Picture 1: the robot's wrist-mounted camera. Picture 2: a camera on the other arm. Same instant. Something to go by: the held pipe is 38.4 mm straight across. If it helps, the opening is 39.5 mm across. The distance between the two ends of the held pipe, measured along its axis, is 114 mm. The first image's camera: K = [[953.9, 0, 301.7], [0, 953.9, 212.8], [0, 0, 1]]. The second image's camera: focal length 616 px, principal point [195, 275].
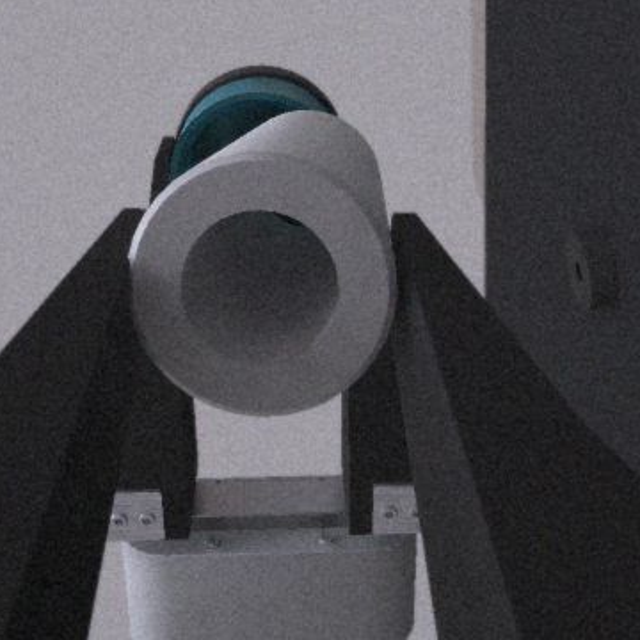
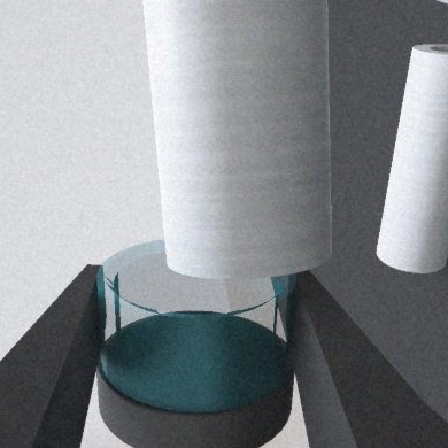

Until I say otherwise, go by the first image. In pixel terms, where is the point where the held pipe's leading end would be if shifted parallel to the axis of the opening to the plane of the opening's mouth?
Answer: [305, 180]

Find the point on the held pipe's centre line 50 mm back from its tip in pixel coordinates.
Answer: [292, 215]

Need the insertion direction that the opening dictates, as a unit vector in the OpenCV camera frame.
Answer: [-0.03, -0.30, 0.95]

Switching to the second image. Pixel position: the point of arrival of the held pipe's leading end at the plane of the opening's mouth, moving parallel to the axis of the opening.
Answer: [247, 272]

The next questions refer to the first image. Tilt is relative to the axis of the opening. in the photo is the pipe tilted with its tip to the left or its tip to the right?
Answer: right

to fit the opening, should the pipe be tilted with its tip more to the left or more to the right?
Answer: left

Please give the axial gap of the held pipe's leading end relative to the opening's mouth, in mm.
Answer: 4 mm

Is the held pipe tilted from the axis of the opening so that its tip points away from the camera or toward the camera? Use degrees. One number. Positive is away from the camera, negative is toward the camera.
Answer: 8

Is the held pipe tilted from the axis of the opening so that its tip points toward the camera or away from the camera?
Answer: away

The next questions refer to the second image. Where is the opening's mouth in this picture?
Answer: [196, 271]

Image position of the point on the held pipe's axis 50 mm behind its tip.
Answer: [235, 29]

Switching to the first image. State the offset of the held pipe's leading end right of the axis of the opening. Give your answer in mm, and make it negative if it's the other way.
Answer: 12

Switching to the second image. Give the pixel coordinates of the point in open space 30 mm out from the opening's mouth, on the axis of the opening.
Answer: [198, 146]

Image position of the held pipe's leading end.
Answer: [248, 256]

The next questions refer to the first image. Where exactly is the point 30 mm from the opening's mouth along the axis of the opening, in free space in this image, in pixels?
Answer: [257, 215]

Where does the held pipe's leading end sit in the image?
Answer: [306, 185]

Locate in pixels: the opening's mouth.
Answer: [259, 181]
